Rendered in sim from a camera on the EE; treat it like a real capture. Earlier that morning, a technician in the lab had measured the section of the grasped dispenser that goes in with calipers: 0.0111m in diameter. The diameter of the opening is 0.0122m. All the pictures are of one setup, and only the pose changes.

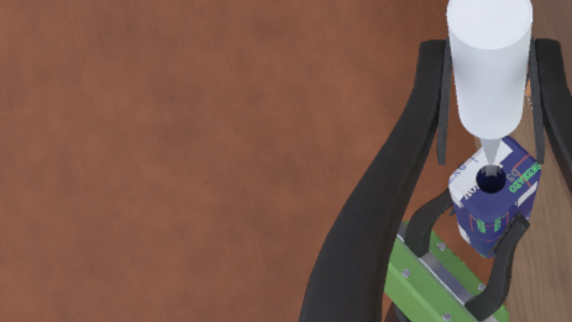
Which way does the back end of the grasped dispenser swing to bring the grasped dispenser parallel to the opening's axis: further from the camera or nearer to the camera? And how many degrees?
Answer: 0 degrees
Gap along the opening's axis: 22 mm

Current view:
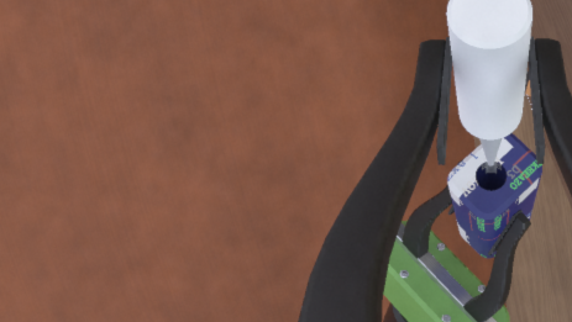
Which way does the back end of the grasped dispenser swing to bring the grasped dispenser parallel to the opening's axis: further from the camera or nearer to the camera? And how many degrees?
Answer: 0 degrees
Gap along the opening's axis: 15 mm

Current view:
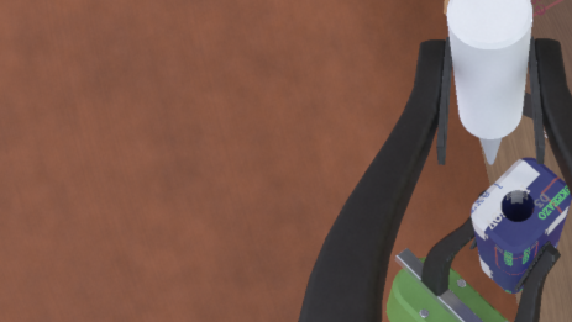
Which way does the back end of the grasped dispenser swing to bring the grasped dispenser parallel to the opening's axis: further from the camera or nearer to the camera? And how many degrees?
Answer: 3 degrees further
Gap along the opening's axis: 4 mm

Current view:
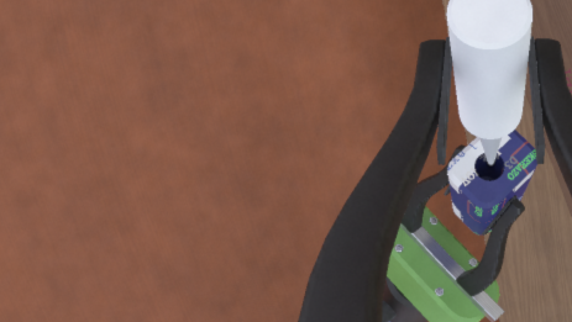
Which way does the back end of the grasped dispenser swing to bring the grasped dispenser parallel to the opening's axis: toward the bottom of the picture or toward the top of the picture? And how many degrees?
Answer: 5 degrees down
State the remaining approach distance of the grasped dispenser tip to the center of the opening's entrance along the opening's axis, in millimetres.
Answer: Hard to tell when looking along the axis: probably 3 to 29 mm. A side view would settle it.

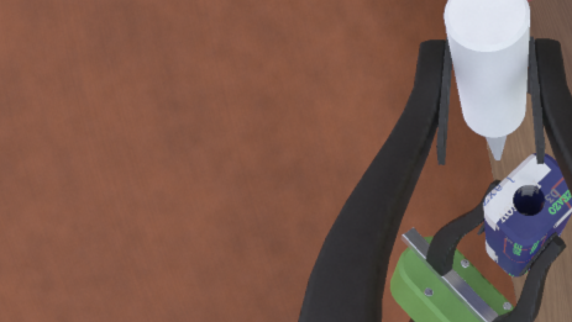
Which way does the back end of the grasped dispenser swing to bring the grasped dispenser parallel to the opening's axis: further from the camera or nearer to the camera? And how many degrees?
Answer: 1 degree further
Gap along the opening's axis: 11 mm

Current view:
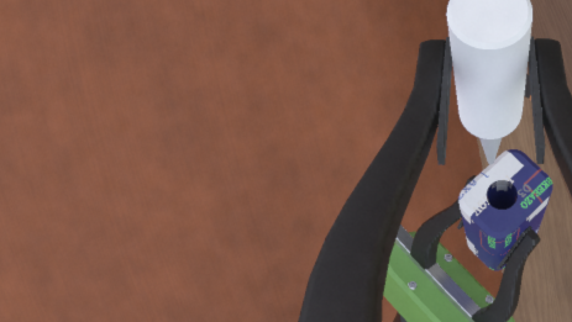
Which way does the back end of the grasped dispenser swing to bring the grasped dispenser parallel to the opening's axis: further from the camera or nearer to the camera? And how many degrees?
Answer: 0 degrees
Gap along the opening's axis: 20 mm

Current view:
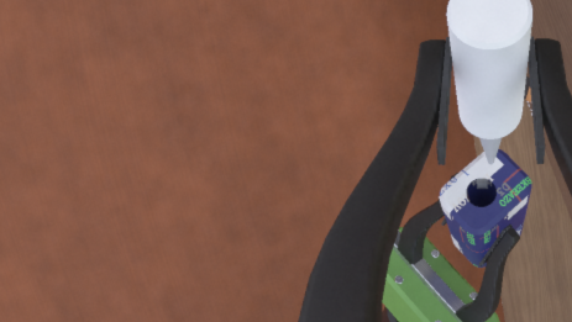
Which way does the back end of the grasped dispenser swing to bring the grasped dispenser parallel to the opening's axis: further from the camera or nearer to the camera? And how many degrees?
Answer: 0 degrees
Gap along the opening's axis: 25 mm

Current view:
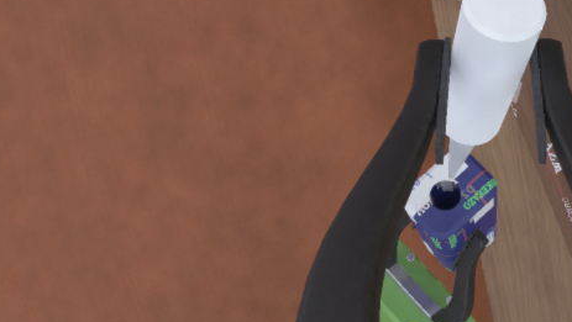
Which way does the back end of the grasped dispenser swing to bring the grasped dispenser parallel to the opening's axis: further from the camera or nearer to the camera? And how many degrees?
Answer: 2 degrees nearer
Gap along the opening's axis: 19 mm
